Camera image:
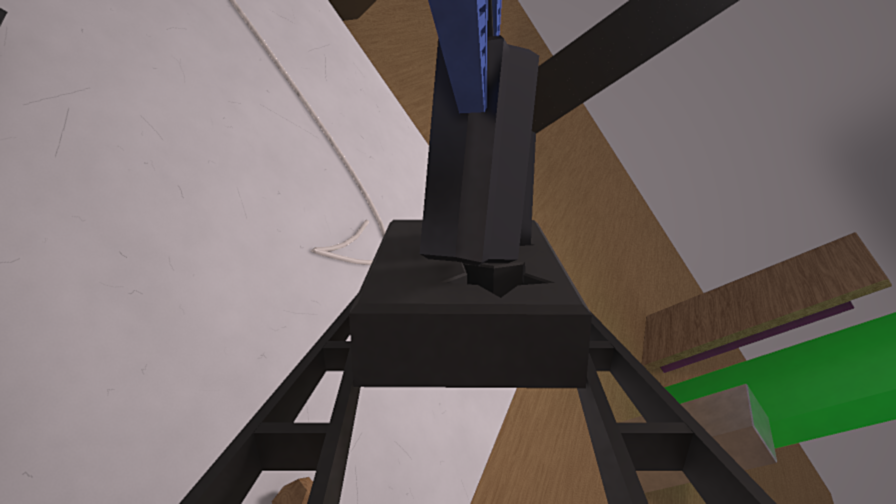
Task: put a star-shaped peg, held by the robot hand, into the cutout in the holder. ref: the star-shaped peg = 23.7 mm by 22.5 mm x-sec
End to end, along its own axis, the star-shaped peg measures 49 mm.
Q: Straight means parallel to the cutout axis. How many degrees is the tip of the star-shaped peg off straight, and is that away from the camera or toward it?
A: 11°, toward the camera
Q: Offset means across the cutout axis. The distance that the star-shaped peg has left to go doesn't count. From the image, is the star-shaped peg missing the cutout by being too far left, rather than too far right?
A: Yes
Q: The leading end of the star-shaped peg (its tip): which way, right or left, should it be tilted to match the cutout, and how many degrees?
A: Right, 4°
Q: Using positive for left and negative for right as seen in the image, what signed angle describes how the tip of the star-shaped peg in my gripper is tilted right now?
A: 4°
